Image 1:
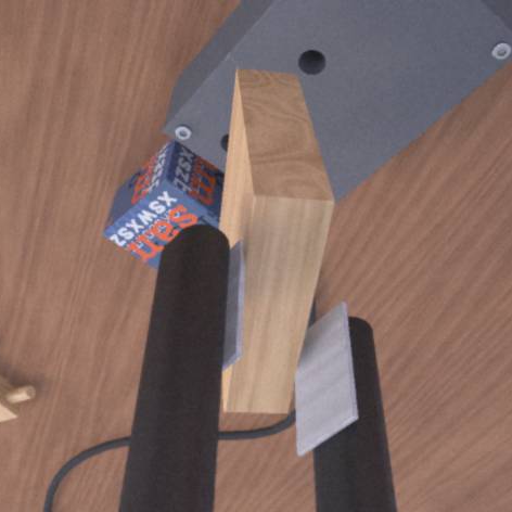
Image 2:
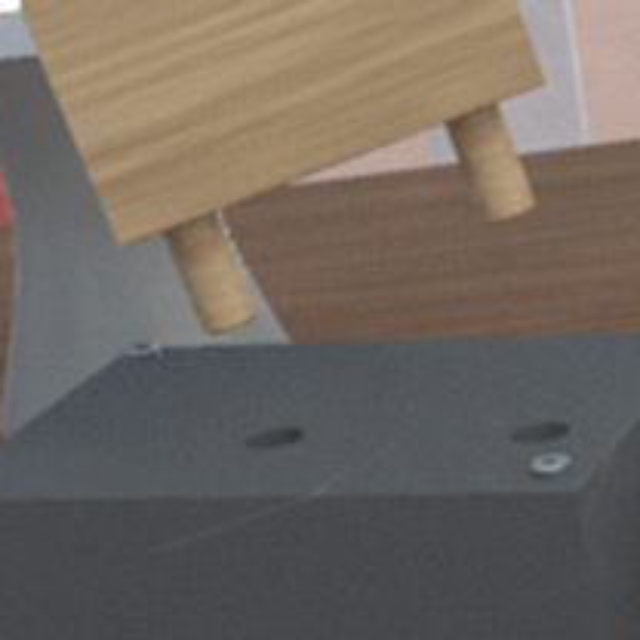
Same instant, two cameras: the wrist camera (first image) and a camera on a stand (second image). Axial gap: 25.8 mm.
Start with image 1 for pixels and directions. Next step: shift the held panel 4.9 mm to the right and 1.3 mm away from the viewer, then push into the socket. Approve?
Not yet. Tilt the held panel's back end 8° to the left and 10° away from the viewer, pivoting on its tip. Roll it 31° clockwise, as seen from its back end. Then make that move, and push it straight in.

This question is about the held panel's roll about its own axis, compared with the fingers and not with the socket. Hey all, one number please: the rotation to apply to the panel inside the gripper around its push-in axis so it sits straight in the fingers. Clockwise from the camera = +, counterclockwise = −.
31°
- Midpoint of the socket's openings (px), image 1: (270, 105)
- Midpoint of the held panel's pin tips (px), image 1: (249, 148)
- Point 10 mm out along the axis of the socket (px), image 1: (268, 123)
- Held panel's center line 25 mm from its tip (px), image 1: (255, 190)
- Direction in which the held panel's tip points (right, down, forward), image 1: [-0.09, -0.64, 0.77]
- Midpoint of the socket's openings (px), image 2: (405, 435)
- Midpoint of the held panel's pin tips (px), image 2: (371, 270)
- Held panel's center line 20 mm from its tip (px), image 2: (317, 131)
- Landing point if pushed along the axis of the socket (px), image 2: (402, 447)
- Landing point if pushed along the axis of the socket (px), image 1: (255, 99)

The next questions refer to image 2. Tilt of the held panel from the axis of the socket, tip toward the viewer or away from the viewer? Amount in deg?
Toward, 6°

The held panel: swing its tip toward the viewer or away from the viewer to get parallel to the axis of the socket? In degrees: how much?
Away, 6°
